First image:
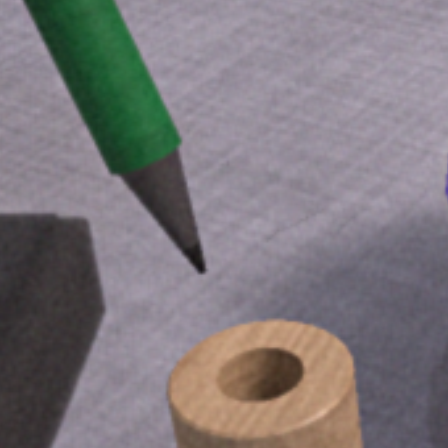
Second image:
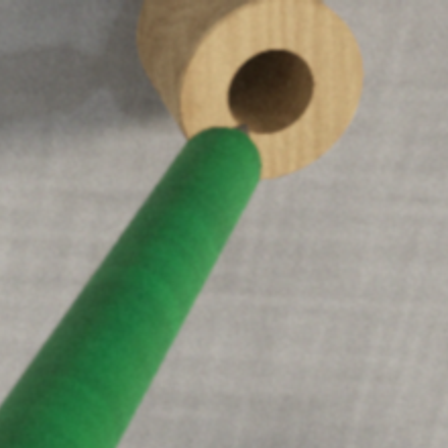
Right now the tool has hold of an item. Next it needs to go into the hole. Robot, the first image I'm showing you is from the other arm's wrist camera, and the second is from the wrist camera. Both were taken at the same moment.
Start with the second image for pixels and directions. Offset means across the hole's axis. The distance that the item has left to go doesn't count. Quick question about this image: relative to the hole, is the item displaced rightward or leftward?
It's displaced leftward.

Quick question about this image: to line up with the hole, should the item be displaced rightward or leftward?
It should be displaced rightward.

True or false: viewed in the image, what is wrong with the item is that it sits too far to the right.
False

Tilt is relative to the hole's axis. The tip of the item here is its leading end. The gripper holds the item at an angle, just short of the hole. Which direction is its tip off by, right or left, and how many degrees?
Right, 22 degrees
